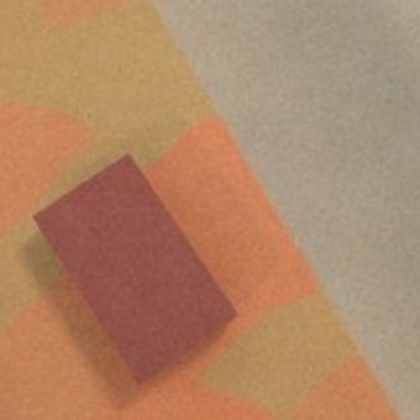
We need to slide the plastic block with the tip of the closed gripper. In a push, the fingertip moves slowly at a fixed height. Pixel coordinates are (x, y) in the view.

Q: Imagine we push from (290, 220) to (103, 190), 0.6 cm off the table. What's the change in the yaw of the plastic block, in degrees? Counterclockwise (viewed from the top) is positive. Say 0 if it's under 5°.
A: 29
